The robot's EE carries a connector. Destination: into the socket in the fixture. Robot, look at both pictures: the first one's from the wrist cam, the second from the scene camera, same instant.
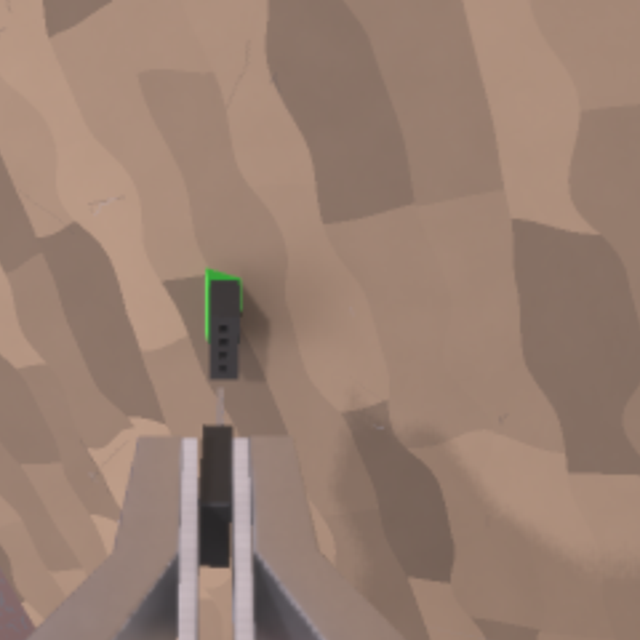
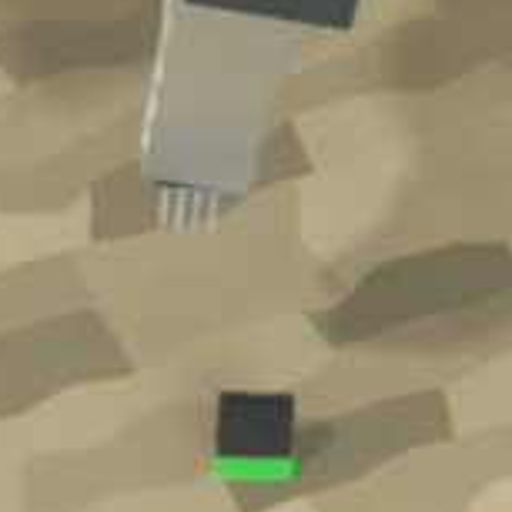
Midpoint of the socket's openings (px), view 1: (224, 349)
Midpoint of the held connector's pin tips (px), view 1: (220, 413)
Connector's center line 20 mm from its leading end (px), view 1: (214, 537)
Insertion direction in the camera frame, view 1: [0.01, -0.68, 0.74]
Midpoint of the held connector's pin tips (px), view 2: (186, 227)
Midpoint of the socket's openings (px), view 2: (256, 399)
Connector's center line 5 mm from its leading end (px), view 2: (189, 198)
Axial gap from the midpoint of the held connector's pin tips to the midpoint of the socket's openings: 30.2 mm
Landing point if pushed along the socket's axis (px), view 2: (176, 397)
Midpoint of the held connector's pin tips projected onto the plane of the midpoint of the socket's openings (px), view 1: (221, 277)
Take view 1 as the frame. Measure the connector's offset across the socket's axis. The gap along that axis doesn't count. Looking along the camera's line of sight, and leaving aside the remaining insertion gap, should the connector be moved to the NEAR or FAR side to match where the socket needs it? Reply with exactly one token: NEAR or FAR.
FAR
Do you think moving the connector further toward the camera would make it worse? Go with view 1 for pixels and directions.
Yes
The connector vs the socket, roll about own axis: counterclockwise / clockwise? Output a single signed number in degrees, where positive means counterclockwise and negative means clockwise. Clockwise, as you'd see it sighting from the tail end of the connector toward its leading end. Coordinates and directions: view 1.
0
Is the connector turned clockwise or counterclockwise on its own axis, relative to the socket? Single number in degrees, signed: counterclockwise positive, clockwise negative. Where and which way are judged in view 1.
0
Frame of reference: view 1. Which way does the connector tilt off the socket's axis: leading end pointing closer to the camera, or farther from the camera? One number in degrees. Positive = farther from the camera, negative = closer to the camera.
-3
